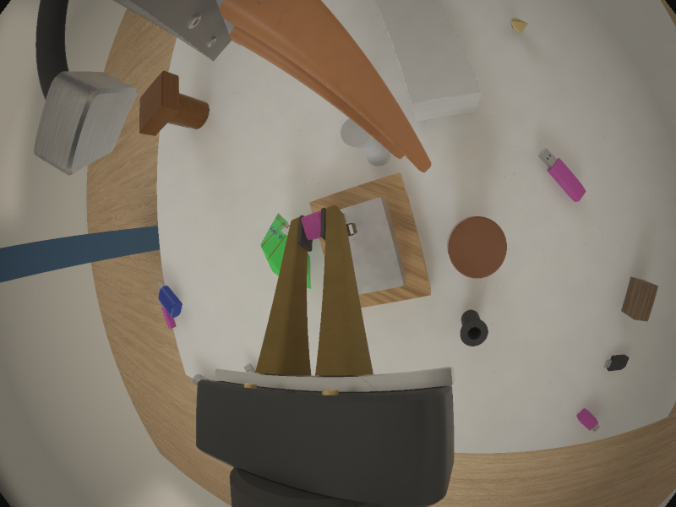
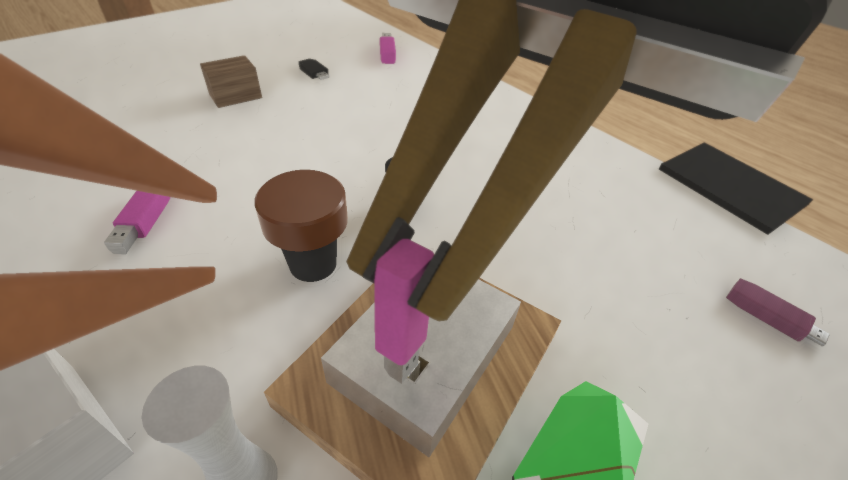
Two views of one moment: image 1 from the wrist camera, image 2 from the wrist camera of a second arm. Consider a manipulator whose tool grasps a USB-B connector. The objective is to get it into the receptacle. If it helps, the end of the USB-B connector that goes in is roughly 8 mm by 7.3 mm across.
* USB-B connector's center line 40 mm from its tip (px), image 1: (316, 225)
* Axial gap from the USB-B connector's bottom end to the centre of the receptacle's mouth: 10.2 mm

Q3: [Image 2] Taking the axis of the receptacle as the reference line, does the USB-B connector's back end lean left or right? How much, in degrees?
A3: Right, 0.9°
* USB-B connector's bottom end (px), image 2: (399, 367)
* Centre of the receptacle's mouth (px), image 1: (350, 229)

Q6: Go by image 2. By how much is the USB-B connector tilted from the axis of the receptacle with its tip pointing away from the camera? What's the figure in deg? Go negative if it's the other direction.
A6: -3.9
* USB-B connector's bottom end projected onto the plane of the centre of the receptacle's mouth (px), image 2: (399, 384)
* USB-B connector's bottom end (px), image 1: (341, 218)

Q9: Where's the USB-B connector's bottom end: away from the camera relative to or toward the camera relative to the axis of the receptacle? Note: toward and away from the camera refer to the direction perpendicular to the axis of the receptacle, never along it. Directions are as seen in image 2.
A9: Toward

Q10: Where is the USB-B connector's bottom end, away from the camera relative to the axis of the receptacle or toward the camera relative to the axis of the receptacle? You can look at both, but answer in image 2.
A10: Toward
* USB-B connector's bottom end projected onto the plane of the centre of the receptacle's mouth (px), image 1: (347, 218)

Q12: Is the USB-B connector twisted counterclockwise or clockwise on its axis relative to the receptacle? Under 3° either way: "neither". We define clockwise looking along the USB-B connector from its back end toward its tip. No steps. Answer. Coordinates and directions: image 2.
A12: neither
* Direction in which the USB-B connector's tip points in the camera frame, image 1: [0.32, -0.20, 0.92]
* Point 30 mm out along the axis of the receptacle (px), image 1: (333, 232)
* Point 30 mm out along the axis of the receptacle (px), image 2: (415, 309)
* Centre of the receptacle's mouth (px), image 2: (411, 365)
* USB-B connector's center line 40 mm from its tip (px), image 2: (405, 271)

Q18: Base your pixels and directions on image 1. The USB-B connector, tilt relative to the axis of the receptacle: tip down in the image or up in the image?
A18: Up

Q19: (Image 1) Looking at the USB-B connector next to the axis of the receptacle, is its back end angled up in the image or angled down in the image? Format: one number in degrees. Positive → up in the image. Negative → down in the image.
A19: -3.5
